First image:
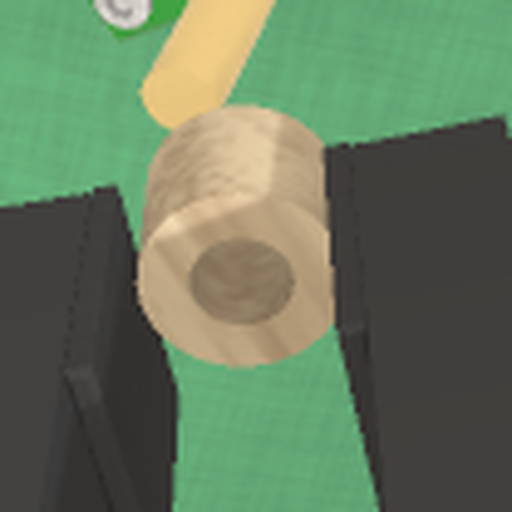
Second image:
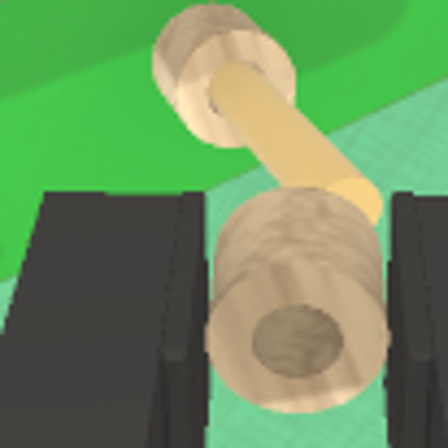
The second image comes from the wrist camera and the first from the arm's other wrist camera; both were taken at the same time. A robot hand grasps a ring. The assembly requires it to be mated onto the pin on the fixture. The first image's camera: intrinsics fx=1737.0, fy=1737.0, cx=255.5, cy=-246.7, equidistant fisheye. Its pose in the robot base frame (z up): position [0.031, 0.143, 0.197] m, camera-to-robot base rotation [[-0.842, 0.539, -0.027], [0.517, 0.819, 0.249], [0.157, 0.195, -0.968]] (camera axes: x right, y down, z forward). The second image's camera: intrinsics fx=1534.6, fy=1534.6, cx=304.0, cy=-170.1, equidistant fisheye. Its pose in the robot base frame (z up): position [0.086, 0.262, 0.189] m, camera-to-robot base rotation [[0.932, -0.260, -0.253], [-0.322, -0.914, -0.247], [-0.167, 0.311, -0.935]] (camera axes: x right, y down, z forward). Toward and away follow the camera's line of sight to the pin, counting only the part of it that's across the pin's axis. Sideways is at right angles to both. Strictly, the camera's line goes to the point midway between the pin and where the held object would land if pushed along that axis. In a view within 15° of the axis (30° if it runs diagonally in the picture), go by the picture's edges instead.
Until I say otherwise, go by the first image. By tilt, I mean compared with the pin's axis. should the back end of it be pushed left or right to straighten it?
left
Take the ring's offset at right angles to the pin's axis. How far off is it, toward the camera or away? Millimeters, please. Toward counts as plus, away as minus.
+4 mm
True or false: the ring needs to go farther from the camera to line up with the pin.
True
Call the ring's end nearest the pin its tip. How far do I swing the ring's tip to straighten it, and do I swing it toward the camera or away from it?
16°, toward the camera
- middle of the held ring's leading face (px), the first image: [242, 188]
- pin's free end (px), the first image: [180, 101]
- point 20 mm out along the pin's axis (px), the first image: [89, 270]
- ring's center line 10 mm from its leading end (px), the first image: [241, 262]
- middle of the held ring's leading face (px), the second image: [297, 256]
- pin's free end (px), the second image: [348, 209]
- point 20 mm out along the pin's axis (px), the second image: [435, 301]
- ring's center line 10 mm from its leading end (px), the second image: [297, 323]
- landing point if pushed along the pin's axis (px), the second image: [263, 213]
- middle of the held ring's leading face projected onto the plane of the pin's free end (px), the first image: [278, 108]
